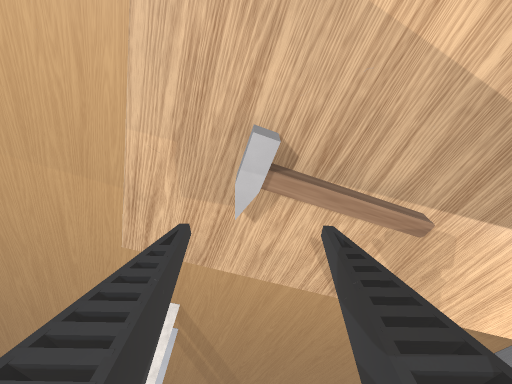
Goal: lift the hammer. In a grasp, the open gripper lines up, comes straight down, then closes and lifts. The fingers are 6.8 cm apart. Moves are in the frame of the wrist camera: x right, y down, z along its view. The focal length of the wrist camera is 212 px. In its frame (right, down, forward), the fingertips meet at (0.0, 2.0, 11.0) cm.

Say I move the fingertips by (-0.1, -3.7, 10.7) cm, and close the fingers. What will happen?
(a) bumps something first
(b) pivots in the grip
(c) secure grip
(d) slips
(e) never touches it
a

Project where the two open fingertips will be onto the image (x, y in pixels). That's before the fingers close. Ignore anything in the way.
(221, 174) and (288, 175)

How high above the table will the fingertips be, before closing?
0.8 cm

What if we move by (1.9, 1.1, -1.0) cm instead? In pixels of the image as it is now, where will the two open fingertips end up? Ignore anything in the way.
(223, 256) and (368, 258)

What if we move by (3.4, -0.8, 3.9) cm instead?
(256, 208) and (352, 209)
